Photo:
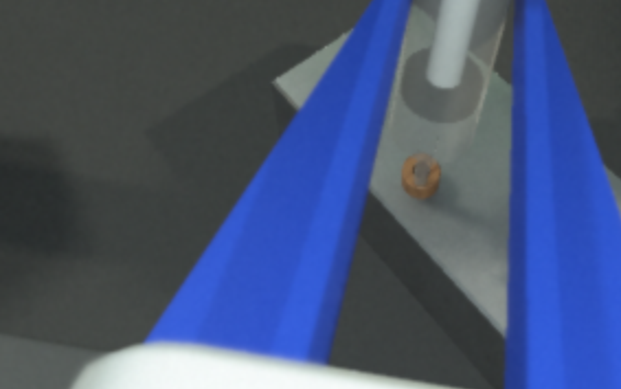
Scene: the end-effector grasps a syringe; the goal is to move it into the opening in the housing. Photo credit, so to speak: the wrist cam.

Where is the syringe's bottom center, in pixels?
(420, 180)
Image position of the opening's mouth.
(421, 169)
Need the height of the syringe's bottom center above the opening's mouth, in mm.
0.4
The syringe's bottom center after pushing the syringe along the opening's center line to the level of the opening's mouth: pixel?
(419, 181)
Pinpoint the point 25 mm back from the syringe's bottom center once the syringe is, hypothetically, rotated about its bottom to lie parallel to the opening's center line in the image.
(425, 130)
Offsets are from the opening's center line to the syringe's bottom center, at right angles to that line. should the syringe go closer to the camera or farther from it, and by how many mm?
farther from the camera, 3.4 mm
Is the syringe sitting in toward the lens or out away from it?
in
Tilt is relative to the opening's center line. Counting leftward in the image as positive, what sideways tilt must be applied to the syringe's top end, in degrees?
4.3°
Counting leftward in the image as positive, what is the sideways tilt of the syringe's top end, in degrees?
-4.3°
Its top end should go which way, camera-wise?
Toward the camera.
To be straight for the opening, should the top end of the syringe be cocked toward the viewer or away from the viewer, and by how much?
Toward the viewer, 9.8°
